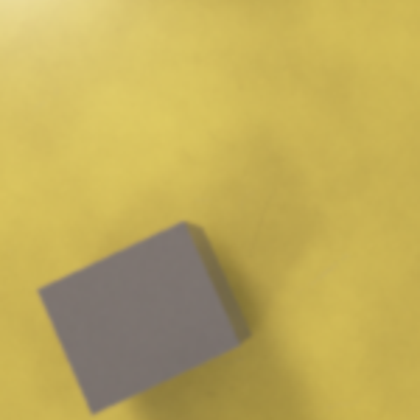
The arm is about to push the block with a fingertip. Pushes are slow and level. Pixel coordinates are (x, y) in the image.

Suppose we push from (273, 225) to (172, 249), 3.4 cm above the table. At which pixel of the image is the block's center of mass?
(152, 313)

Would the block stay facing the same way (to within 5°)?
No.
